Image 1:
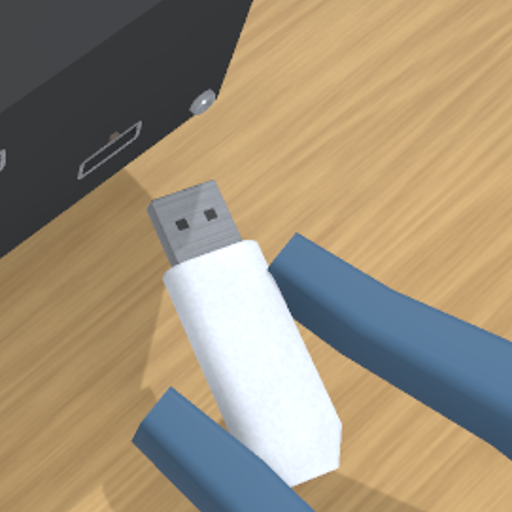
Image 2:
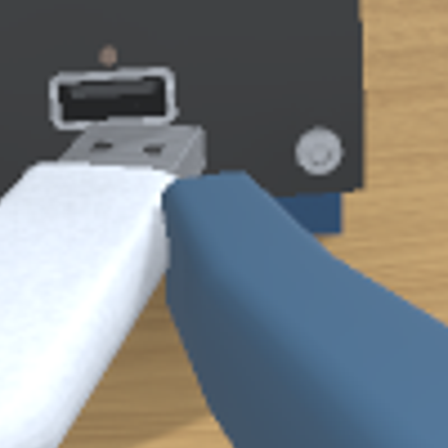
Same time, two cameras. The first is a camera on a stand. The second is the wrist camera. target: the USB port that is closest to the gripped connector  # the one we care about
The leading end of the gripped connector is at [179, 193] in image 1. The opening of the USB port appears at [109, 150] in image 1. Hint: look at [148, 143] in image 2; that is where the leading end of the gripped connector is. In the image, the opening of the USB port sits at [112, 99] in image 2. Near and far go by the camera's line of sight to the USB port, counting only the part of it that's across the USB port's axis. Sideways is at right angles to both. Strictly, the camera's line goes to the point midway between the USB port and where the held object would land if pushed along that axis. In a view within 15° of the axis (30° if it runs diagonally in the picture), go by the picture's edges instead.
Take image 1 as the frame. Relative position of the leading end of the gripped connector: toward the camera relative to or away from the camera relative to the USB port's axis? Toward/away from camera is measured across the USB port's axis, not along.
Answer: Away

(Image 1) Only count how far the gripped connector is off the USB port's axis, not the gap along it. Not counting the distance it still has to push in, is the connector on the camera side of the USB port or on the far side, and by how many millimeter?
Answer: On the far side, 3 mm.

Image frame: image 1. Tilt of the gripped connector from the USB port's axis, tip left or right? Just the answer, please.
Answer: Right

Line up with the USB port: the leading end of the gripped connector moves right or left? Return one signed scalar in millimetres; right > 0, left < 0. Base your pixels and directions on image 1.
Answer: -4

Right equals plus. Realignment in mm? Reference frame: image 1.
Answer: -4 mm

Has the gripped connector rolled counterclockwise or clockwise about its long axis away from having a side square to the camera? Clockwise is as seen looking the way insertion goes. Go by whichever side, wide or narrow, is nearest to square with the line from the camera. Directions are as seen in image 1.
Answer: Clockwise
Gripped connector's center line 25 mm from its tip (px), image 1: [240, 328]
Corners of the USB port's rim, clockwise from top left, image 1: [84, 163], [138, 124], [134, 137], [81, 175]
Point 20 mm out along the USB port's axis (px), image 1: [188, 233]
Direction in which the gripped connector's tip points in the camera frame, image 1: [-0.35, -0.89, 0.29]
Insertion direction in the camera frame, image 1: [-0.62, -0.71, 0.33]
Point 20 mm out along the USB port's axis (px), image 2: [102, 159]
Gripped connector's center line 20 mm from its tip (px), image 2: [75, 242]
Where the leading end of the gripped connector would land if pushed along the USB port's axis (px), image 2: [150, 104]
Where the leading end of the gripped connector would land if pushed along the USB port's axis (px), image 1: [127, 139]

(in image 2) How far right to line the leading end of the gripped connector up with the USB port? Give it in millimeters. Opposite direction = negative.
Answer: -4

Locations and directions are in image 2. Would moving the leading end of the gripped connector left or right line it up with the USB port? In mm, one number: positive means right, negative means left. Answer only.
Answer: -4
